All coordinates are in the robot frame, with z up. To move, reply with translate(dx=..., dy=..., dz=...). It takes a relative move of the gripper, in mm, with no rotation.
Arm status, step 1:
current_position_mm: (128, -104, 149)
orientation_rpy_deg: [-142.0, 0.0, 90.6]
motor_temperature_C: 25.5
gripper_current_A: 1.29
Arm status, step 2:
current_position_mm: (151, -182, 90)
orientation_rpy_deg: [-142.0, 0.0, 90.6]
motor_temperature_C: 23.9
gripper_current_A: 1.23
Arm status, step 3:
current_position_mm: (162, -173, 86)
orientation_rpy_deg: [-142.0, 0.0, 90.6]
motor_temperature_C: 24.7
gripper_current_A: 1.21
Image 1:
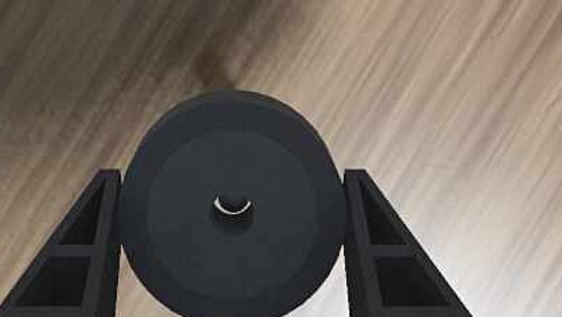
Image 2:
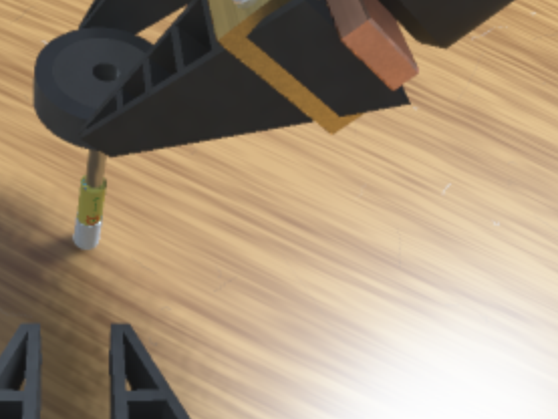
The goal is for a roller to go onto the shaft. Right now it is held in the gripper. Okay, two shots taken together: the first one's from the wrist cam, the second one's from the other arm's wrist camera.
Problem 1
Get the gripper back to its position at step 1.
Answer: translate(dx=-34, dy=69, dz=63)
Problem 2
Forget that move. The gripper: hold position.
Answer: translate(dx=0, dy=0, dz=0)
